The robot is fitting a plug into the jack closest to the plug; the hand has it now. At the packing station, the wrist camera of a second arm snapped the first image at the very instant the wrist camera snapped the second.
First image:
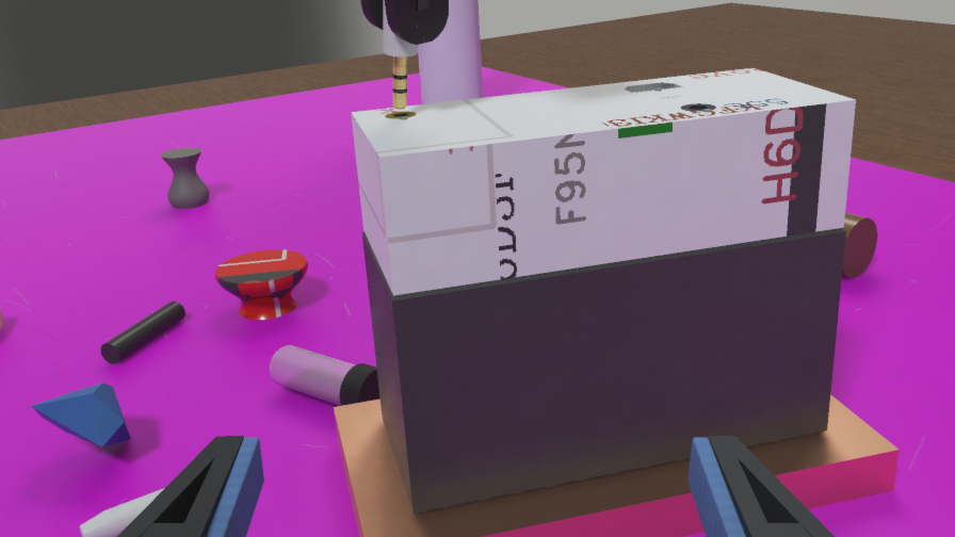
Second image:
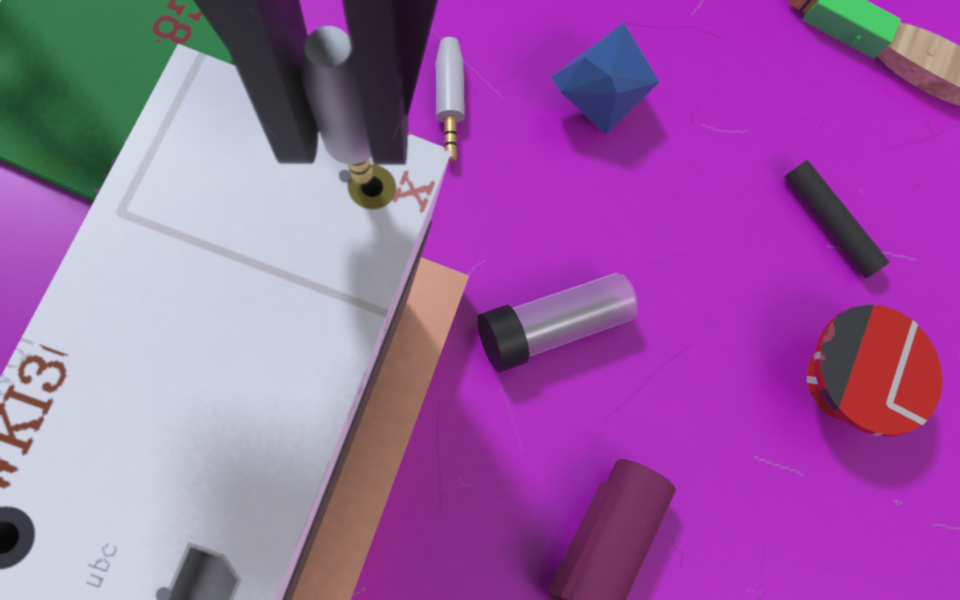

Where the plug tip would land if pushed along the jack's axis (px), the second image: (361, 180)
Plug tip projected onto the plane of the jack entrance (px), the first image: (400, 116)
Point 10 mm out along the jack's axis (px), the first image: (397, 75)
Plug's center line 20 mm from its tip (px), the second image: (347, 119)
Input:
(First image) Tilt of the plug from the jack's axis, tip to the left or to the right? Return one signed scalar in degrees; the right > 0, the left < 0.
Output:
-5
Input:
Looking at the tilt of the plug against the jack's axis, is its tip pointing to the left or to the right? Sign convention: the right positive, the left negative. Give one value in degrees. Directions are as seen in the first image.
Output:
-5
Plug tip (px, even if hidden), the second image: (362, 174)
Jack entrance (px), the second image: (371, 186)
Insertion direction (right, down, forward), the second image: [-0.16, 0.28, 0.95]
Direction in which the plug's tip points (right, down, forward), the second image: [-0.02, 0.25, 0.97]
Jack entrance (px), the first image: (400, 115)
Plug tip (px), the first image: (399, 107)
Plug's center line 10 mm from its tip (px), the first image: (400, 68)
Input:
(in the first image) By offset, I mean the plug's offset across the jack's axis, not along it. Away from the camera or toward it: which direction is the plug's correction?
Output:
Away from the camera.
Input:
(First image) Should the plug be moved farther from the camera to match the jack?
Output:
Yes
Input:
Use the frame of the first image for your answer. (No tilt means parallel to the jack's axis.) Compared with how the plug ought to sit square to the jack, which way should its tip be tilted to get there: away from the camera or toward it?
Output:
Toward it
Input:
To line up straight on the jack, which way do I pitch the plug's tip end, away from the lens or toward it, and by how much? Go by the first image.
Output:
Toward the lens, 6°
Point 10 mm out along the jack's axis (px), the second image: (375, 160)
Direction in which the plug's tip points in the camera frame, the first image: [-0.05, 0.88, 0.47]
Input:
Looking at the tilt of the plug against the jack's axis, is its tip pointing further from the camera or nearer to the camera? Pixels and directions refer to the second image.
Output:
Further
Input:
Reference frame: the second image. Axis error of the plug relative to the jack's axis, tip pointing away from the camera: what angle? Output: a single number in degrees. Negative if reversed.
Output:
2
